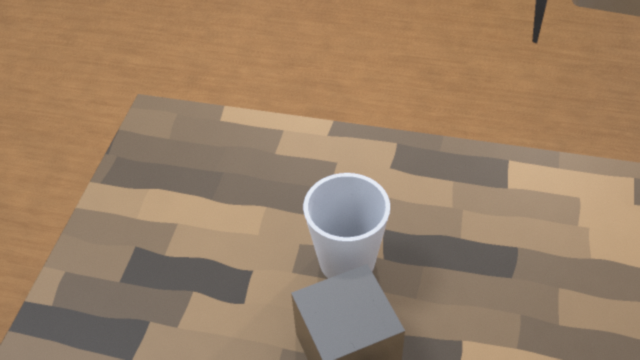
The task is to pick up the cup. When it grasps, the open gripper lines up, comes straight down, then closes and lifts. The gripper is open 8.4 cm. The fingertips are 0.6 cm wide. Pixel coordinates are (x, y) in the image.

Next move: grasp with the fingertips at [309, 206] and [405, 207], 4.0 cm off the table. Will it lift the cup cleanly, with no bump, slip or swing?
No
